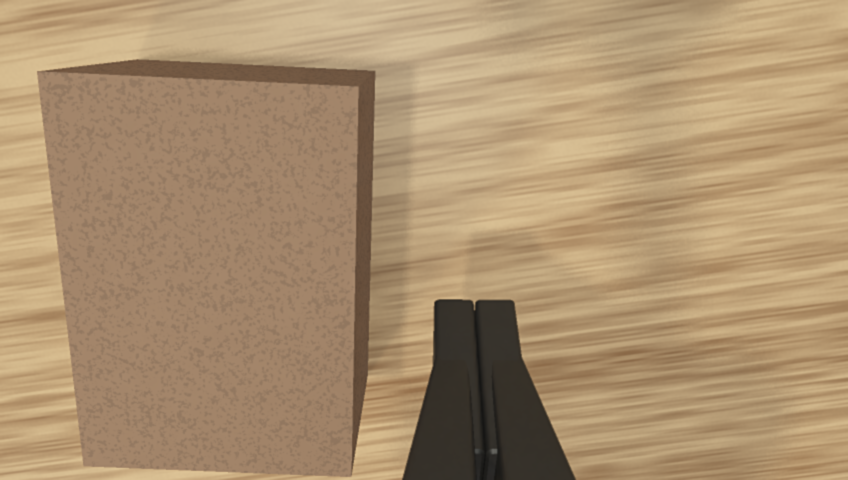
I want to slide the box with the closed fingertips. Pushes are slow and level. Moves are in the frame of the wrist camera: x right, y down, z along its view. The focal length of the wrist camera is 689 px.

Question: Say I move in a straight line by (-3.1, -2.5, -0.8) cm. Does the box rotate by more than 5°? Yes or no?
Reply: Yes

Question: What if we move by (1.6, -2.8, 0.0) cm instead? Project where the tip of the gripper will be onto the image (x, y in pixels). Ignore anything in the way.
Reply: (548, 192)

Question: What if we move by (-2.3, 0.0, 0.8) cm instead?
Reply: (363, 326)

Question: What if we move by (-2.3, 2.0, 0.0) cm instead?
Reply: (358, 428)
